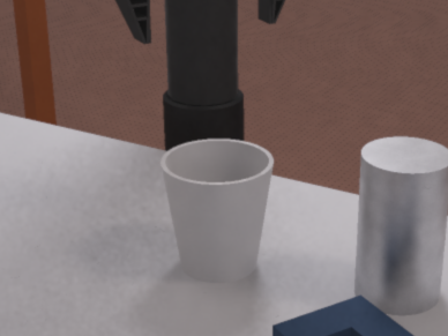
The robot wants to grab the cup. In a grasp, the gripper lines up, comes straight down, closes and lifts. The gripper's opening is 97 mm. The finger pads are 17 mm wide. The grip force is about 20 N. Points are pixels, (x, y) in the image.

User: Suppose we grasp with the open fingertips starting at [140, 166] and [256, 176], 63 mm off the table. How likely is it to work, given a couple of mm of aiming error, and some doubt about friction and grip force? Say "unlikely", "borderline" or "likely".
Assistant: unlikely
